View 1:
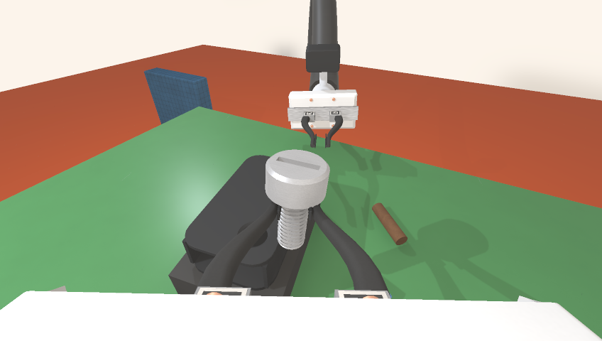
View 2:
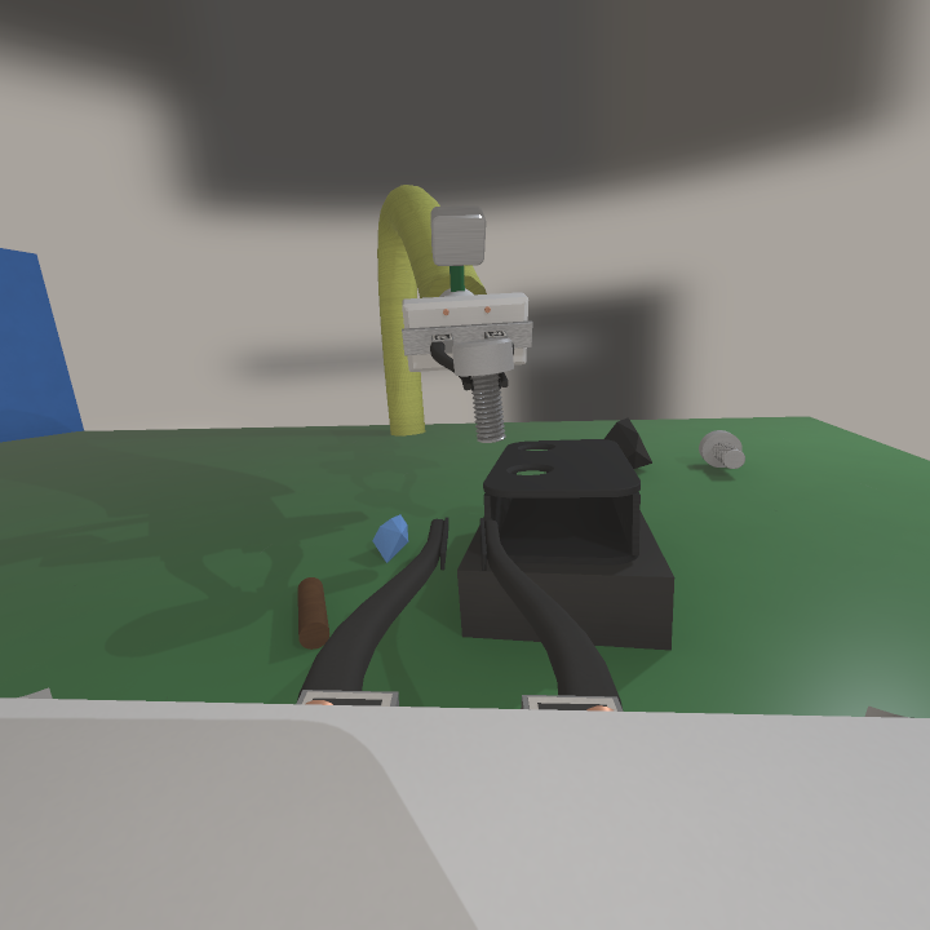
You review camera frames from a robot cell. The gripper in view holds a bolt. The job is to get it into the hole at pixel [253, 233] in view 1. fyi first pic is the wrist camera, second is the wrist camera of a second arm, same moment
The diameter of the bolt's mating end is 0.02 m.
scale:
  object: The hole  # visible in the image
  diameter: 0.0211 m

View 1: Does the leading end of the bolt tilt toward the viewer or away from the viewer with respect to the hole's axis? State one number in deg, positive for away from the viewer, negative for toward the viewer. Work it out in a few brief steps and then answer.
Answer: If it were straight, the bolt would be seen about 37° from end-on
It's seen about 42° from end-on
Its top leans 42 - 37 = 5° away from the viewer, so its leading end points toward the viewer
Final answer: -5
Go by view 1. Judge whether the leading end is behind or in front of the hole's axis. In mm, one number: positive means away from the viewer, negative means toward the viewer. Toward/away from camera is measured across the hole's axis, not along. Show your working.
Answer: View 1: leading end at [290, 239], hole at [253, 233]
View 2: leading end at [491, 439], hole at [536, 447]
Let g be the gap along the axis, d the offset away from view 1's camera, and s the offset to the right in view 1
s ≈ 27.1 mm
In view 1 it looks -8.3 mm out along the axis: 0.63 g + 0.77 d - 0.08 s = -8.3
In view 2 it looks 6.6 mm out along the axis: 0.98 g - 0.17 d - 0.07 s = 6.6
Solving: g = 6.4 mm, d = -13.2 mm
Final answer: -13.2
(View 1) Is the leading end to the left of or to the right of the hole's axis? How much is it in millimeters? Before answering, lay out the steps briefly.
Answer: Leading end at [290, 239], hole at [253, 233]
Gap along the axis ≈ 6.3 mm
Pushed straight in, it lands at [290, 244]
Its miss has a component of 36.3 px to the right
Scale that way ≈ 1.34 px/mm
Offset = 36.3 / 1.34 = 27.1 mm
Final answer: right, 27.1 mm
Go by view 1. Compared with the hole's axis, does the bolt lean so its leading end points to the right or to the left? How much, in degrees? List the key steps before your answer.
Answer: Leading end at [290, 239]
50 mm back along its center line: [296, 182]
If it were straight, that would be at [291, 186]
The difference has a component of 5.6 px to the right
At about 1.63 px/mm, that's 5.6 / 1.63 = 3.4 mm
Its top leans asin(3.4 / 50) = 4° that way, so its leading end points to the left
Final answer: left, 4 deg
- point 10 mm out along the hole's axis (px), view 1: [252, 225]
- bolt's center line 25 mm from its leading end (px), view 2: [487, 402]
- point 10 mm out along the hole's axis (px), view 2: [536, 432]
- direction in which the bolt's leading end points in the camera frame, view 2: [0.11, 0.94, 0.32]
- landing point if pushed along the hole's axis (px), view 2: [491, 448]
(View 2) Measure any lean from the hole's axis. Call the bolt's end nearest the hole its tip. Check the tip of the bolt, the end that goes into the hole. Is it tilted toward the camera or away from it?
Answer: Away from it
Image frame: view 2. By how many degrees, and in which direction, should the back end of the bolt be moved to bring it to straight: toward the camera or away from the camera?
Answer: 6°, away from the camera
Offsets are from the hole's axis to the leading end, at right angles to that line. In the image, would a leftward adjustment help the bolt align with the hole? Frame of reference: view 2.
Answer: No
